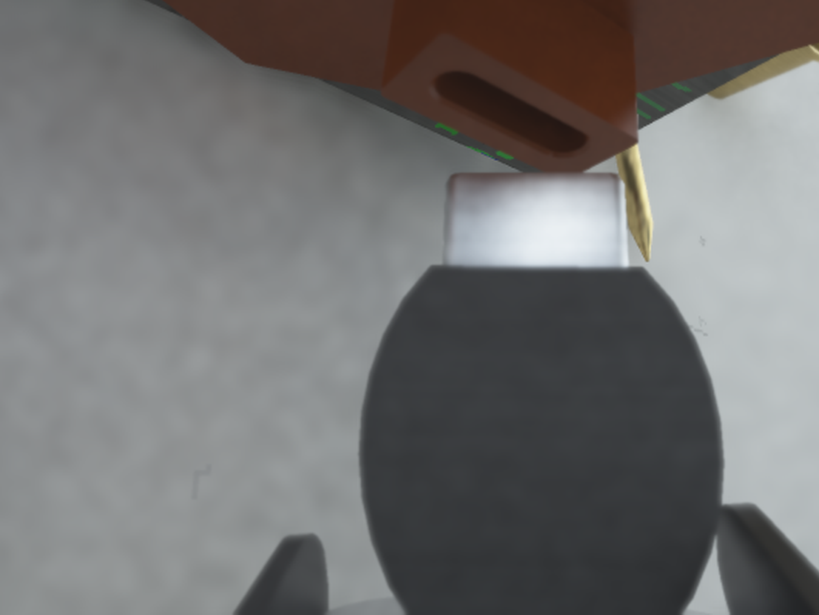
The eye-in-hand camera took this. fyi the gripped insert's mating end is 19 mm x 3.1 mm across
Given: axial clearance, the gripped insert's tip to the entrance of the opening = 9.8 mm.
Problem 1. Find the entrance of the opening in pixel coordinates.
(514, 118)
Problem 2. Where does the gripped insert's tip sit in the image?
(533, 178)
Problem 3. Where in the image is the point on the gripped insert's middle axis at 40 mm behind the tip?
(536, 593)
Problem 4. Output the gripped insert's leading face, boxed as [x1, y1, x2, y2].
[450, 172, 619, 183]
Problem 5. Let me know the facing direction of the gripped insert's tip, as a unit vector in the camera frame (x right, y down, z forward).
[0.02, -0.96, 0.29]
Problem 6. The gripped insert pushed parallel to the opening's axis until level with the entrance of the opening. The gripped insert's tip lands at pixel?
(536, 102)
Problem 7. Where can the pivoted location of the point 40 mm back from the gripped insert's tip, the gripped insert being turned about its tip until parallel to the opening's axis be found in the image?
(520, 601)
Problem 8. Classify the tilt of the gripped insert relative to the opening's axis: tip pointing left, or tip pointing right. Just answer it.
Left
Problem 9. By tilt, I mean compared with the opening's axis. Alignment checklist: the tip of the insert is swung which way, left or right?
left
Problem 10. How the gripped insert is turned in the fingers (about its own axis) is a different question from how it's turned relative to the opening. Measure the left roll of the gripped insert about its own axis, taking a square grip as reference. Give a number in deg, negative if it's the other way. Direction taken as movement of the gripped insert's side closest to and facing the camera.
-0.2
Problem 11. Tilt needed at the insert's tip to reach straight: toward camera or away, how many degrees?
Away, 7.4°
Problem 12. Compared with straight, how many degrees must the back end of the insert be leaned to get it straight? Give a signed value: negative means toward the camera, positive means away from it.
-7.4°
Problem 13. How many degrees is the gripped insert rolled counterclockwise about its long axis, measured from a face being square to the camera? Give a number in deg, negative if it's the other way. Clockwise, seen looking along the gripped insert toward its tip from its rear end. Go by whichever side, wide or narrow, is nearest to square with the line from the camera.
-2.4
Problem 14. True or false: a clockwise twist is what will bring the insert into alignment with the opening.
True
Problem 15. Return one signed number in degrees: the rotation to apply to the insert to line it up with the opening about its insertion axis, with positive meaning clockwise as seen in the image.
39.2
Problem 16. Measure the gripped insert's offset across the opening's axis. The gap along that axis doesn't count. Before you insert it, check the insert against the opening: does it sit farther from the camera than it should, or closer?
Closer
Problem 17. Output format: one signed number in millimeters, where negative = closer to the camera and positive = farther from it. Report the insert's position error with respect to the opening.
-3
